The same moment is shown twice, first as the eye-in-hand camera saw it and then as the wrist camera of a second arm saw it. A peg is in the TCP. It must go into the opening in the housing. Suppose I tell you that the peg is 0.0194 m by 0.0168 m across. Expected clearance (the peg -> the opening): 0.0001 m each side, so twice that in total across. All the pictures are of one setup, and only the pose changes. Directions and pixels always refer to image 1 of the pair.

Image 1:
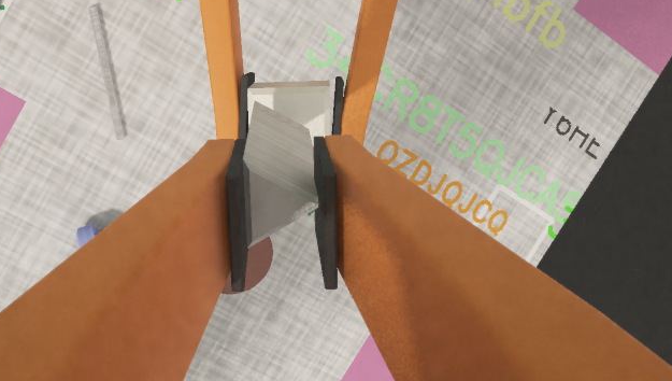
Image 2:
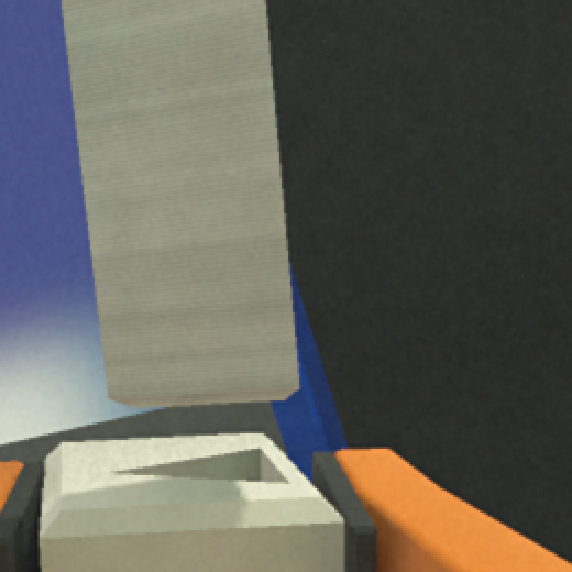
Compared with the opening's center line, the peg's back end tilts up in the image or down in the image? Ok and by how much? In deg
Down, 2°

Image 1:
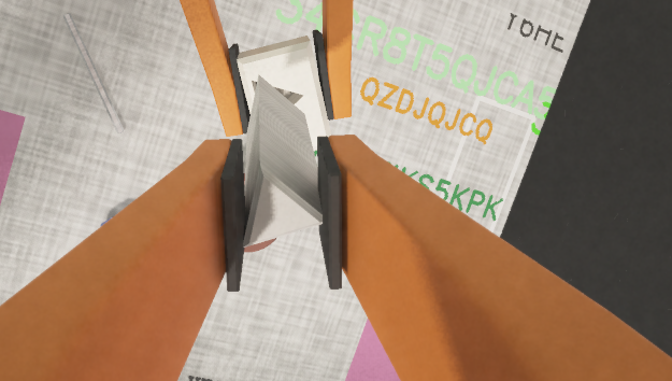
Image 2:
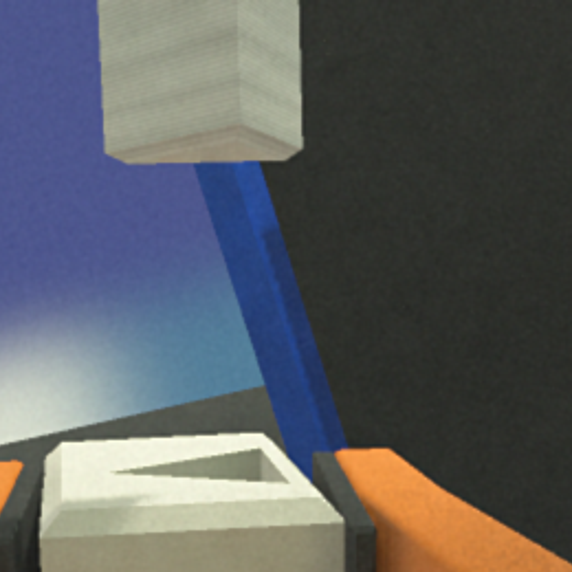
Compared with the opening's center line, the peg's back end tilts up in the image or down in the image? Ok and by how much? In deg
Down, 5°

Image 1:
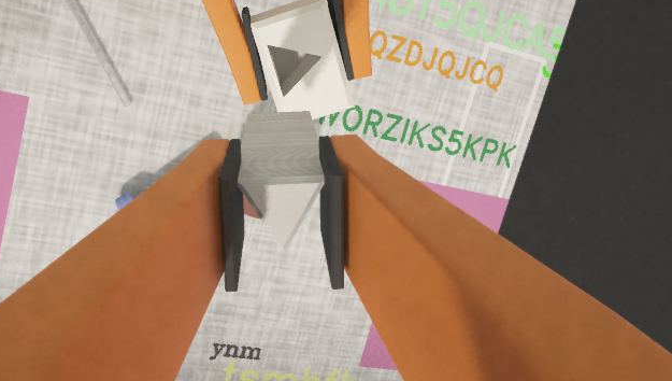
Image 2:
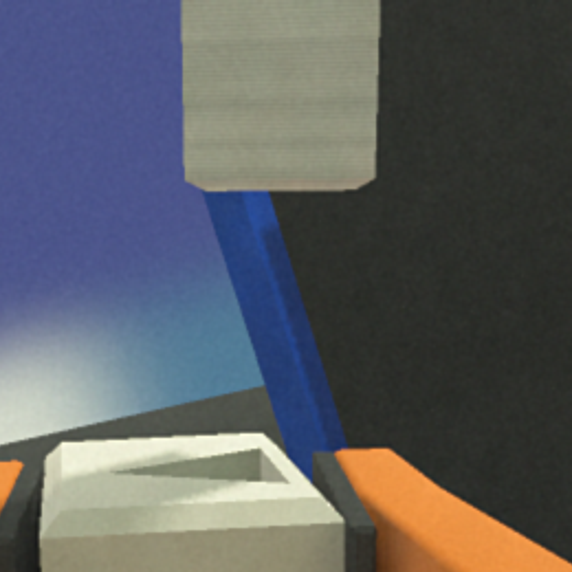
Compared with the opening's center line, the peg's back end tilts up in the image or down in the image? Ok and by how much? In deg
Up, 6°

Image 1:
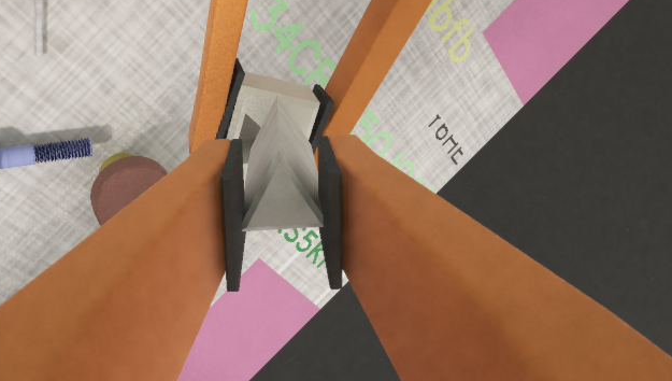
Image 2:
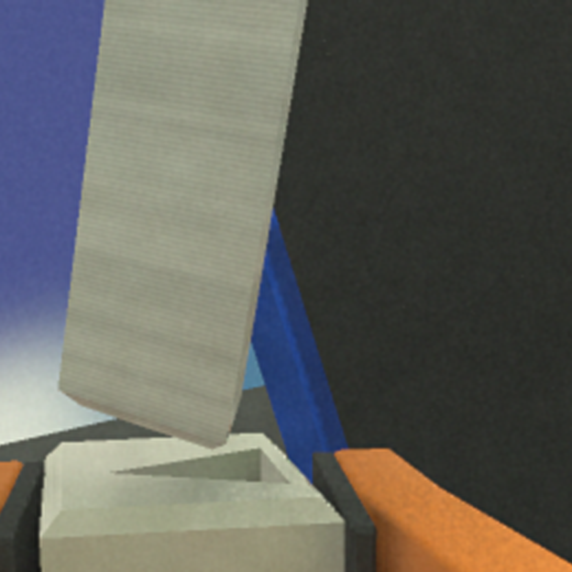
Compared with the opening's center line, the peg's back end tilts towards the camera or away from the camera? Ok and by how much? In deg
Towards, 10°
